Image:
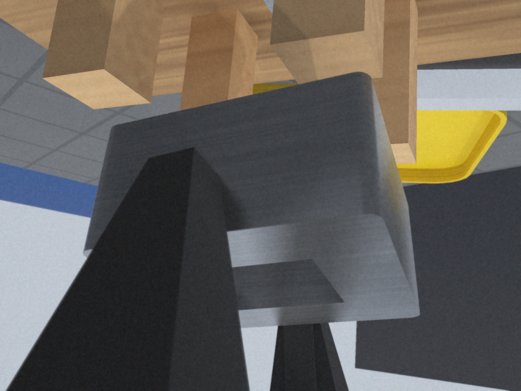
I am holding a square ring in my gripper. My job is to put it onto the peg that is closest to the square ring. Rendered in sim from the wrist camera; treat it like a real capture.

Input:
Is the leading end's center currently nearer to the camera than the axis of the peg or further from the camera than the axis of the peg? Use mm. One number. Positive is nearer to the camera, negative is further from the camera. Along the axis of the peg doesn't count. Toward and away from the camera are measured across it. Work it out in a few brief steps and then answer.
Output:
Leading end at (273, 171), peg at (328, 61)
Gap along the axis ≈ 19.3 mm
Pushed straight on, it lands at (281, 67)
Its miss has a component of 8.3 px further from the camera
Scale that way ≈ 2.82 px/mm
Offset = 8.3 / 2.82 = 2.9 mm
Answer: -2.9

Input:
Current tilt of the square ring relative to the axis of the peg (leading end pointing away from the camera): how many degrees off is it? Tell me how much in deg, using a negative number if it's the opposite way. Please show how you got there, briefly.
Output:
If it were straight, the square ring would be seen about 73° from end-on
It's seen about 58° from end-on
Its back end leans 73 - 58 = 15° nearer to the camera, so its leading end points further from the camera
Answer: +15

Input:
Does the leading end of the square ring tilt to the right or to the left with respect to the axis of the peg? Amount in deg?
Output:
Left, 3°

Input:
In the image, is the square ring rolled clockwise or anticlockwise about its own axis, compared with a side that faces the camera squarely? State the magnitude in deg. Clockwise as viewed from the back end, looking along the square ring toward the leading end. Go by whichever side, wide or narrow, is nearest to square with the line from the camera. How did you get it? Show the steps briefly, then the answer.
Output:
Across its leading end, its midline runs from (170, 188) to (393, 151)
Square to the camera, that would run from (157, 167) to (391, 175)
So it's rolled about 21° anticlockwise
Answer: Anticlockwise, 21°

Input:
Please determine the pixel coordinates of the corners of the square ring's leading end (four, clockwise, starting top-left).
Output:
(105, 125), (368, 66), (409, 208), (217, 233)

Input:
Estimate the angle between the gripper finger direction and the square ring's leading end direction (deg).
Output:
3°

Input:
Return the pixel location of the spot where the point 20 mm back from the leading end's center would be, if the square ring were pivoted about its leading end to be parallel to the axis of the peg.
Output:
(264, 291)
